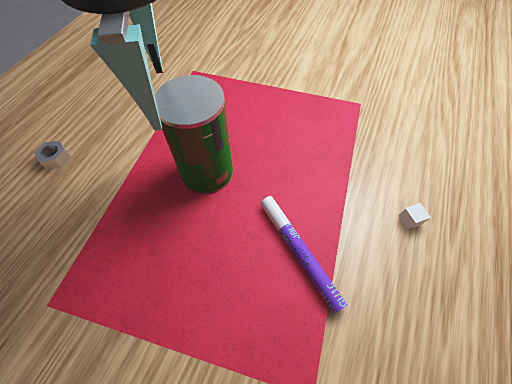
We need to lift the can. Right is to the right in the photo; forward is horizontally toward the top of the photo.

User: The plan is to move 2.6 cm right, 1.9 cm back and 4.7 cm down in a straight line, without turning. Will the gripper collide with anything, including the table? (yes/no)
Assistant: yes
